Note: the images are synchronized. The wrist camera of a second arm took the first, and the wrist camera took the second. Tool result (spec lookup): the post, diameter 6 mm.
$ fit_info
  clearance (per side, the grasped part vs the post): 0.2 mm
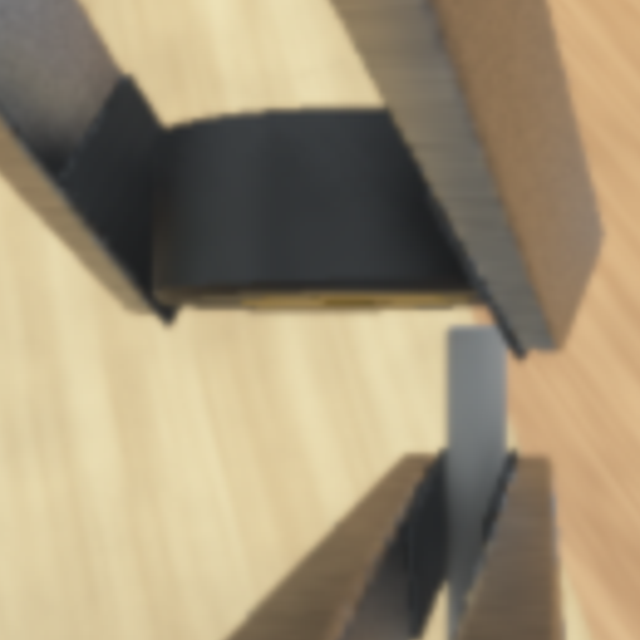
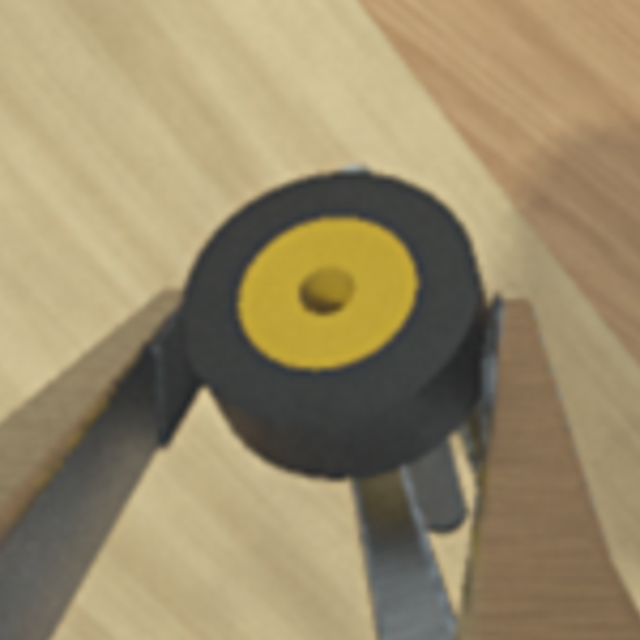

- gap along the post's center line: 2 mm
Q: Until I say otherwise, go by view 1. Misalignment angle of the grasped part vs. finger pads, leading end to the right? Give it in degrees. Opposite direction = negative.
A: +6
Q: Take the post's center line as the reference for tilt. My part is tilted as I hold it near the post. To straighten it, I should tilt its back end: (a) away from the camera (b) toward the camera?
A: b
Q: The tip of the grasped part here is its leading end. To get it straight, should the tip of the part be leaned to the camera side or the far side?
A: Lean it 4° to the far side.
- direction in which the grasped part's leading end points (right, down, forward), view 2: [0.10, 0.68, 0.72]
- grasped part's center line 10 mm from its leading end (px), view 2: (333, 308)
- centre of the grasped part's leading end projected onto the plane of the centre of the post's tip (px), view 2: (356, 365)
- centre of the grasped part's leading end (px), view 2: (353, 355)
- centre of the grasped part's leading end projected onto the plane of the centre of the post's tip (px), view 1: (354, 331)
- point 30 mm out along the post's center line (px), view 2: (312, 20)
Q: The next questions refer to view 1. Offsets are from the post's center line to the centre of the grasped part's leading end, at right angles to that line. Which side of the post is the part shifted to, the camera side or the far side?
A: The camera side, 25 mm.
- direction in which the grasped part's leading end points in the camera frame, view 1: [0.03, 0.99, -0.11]
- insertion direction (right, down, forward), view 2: [0.05, 0.65, 0.75]
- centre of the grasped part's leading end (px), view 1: (354, 302)
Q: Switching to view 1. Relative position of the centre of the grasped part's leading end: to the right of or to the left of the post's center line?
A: left
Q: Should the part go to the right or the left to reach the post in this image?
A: The right
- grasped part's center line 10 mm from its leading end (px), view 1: (353, 180)
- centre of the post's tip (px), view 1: (476, 326)
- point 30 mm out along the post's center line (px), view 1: (482, 18)
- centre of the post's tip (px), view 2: (352, 179)
